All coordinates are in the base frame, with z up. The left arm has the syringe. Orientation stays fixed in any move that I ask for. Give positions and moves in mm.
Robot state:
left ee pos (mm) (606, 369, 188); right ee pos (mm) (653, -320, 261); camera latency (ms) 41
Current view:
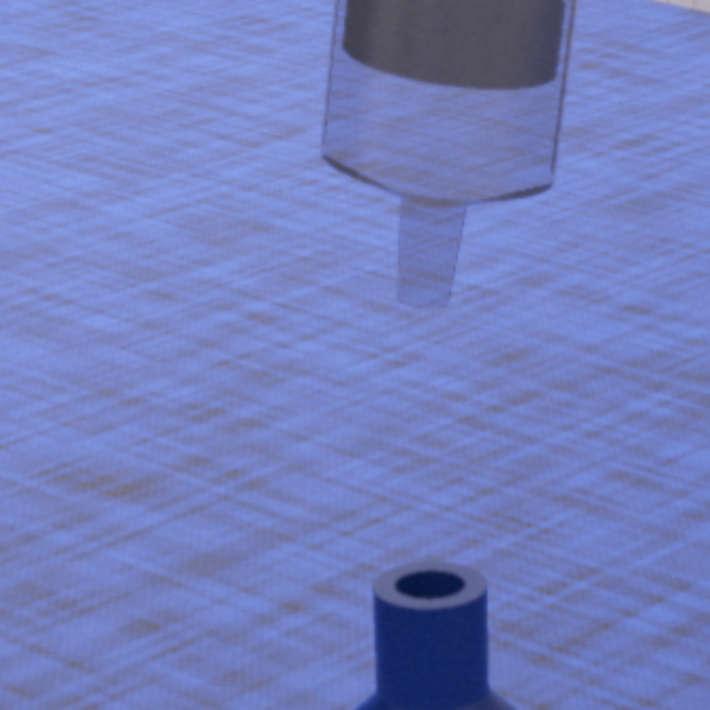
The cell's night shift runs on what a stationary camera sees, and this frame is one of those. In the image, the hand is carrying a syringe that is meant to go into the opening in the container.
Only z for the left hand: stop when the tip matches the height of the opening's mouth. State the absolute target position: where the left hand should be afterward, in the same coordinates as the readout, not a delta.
(606, 369, 161)

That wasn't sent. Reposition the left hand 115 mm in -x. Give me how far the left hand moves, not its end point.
(-115, 0, 0)
